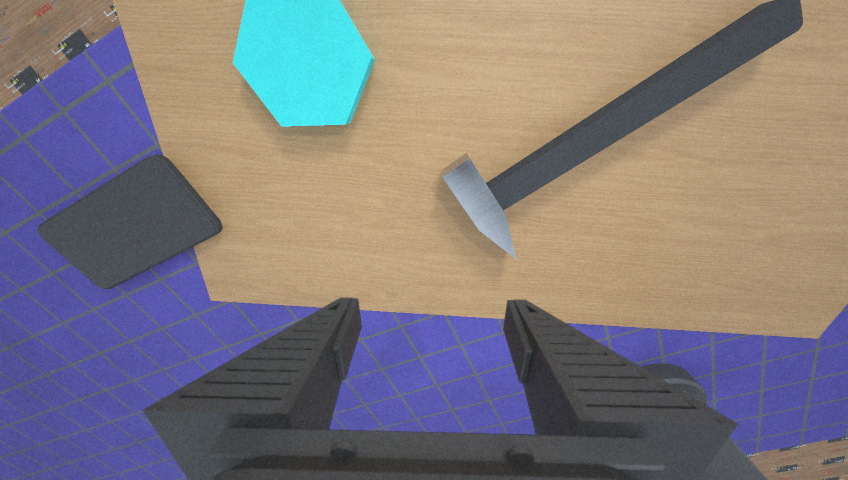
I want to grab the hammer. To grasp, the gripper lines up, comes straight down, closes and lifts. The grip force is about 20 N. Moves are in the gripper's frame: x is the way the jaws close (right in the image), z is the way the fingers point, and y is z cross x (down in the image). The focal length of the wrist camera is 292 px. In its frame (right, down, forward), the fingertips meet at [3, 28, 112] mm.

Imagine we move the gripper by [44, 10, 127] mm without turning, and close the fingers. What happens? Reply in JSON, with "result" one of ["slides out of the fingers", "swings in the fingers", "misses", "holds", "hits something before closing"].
{"result": "holds"}

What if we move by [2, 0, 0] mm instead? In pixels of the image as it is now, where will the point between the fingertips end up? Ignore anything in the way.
[437, 313]

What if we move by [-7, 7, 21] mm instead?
[416, 294]
